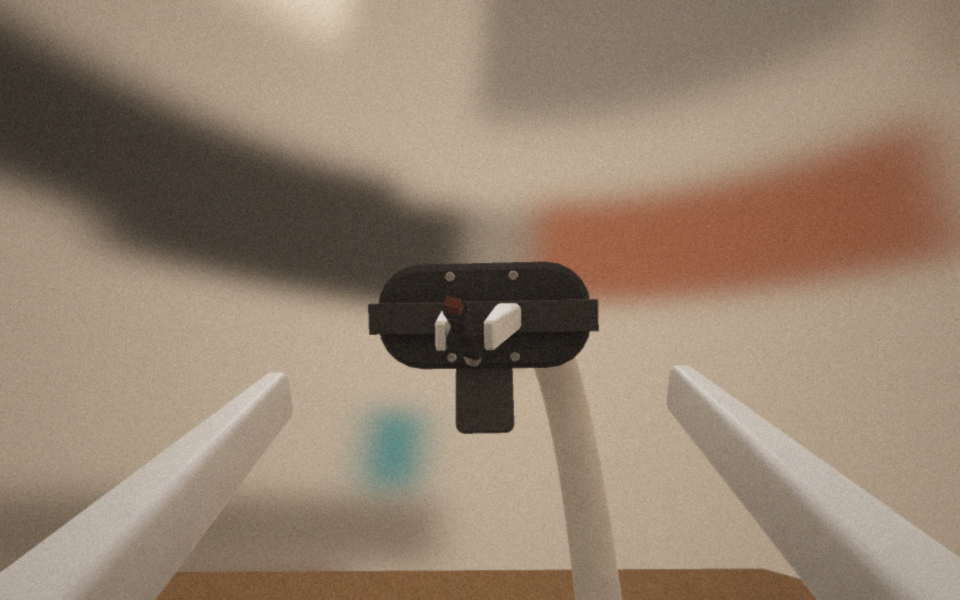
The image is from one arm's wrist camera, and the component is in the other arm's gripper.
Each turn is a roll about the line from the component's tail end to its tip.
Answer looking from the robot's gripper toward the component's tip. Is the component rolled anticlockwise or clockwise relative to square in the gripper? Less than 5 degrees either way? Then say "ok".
Anticlockwise
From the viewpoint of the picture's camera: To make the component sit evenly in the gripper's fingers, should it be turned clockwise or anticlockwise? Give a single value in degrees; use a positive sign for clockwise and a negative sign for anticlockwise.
-17.6
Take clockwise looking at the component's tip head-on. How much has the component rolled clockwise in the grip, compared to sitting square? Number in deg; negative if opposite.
17.6
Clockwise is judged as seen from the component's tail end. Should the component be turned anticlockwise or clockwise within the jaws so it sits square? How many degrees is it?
17.6 degrees clockwise
